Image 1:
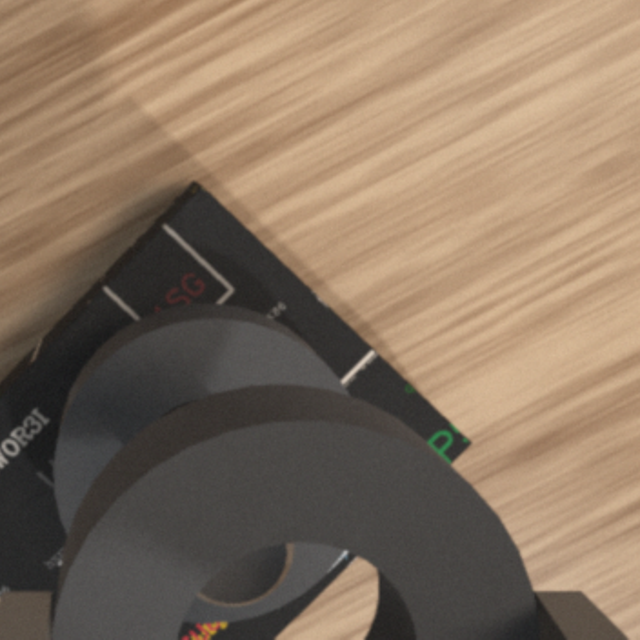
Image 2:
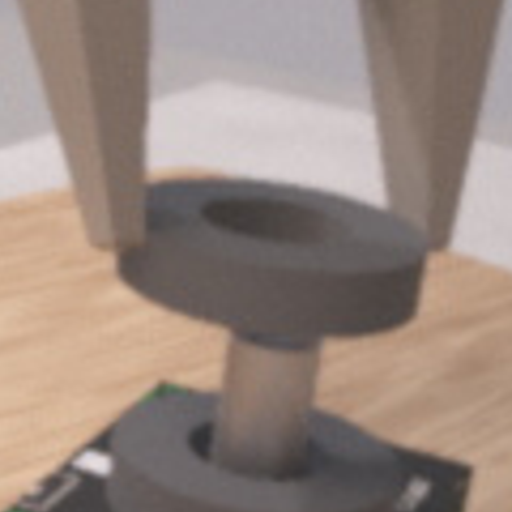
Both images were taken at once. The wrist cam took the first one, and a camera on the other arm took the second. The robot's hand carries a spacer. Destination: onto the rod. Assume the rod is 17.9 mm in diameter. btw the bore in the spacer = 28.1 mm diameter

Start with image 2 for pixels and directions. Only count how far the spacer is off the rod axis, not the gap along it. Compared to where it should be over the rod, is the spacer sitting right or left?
left
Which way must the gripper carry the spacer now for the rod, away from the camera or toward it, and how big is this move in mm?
Away from the camera, 1.8 mm.
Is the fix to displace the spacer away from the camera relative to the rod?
Yes
